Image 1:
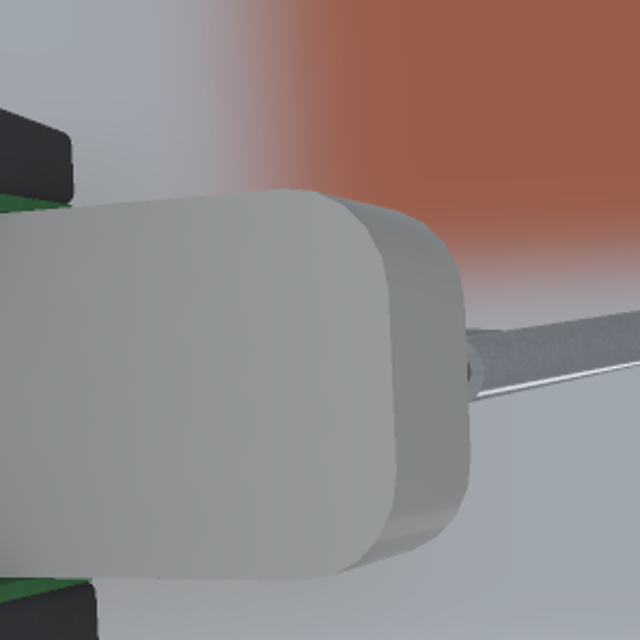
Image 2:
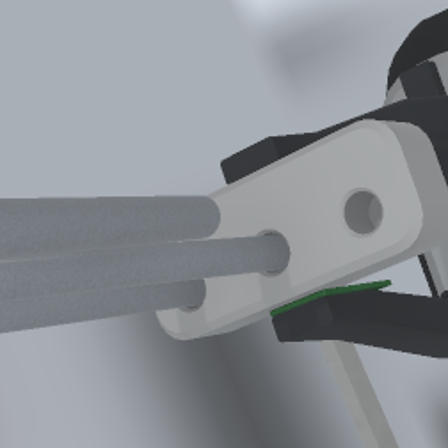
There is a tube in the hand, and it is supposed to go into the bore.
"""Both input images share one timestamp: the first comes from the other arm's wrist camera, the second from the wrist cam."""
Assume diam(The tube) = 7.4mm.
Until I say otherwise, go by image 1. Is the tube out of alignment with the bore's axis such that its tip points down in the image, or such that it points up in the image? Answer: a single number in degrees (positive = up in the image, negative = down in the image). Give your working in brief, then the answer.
Tip at (456, 371)
30 mm back along its center line: (591, 346)
If it were straight, that would be at (542, 369)
The difference has a component of 22.7 px up in the image
At about 7.76 px/mm, that's 22.7 / 7.76 = 2.9 mm
Its rear end leans asin(2.9 / 30) = 6° that way, so its tip points down in the image
Answer: -6

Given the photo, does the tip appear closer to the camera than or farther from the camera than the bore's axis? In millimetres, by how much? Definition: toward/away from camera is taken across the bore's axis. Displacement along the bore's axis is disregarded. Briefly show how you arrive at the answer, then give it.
Image 1: tip at (456, 371), bore at (336, 339)
Image 2: tip at (200, 217), bore at (360, 212)
Let g be the gap along the axis, d the offset away from image 1's camera, and s the offset downward in image 1
s ≈ 3.0 mm
In image 1 it looks 13.3 mm out along the axis: 0.45 g - 0.9 d + 0.03 s = 13.3
In image 2 it looks 27.1 mm out along the axis: 0.49 g + 0.81 d + 0.31 s = 27.1
Solving: g = 42.5 mm, d = 6.6 mm
Answer: 6.6 mm farther

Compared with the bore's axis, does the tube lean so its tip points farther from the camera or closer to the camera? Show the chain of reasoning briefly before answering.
Tip at (456, 371)
30 mm back along its center line: (591, 346)
If it were straight, that would be at (542, 369)
The difference has a component of 51.2 px closer to the camera
At about 7.39 px/mm, that's 51.2 / 7.39 = 6.9 mm
Its rear end leans asin(6.9 / 30) = 13° that way, so its tip points farther from the camera
Answer: farther

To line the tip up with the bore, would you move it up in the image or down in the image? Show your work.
Tip at (456, 371), bore at (336, 339)
Gap along the axis ≈ 42.5 mm
Pushed straight in, it lands at (267, 375)
Its miss has a component of 36.7 px down in the image
Scale that way ≈ 12.17 px/mm
Offset = 36.7 / 12.17 = 3.0 mm
Answer: up
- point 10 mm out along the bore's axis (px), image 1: (387, 340)
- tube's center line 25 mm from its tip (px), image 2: (135, 221)
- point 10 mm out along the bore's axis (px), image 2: (334, 213)
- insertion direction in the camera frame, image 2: [0.54, -0.05, 0.84]
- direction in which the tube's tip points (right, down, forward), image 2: [0.32, -0.05, 0.95]
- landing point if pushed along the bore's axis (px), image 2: (329, 211)
